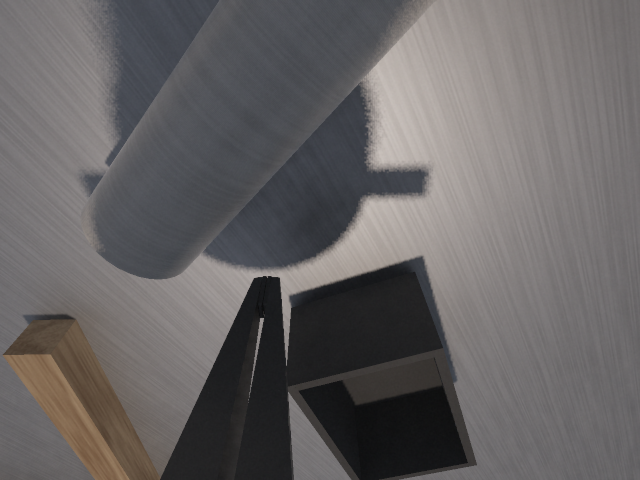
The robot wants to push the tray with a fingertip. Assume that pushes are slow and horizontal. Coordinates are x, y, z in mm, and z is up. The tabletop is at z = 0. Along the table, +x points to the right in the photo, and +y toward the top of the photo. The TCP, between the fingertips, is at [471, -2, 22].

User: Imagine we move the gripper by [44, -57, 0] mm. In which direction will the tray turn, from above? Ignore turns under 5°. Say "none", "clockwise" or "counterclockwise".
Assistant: none
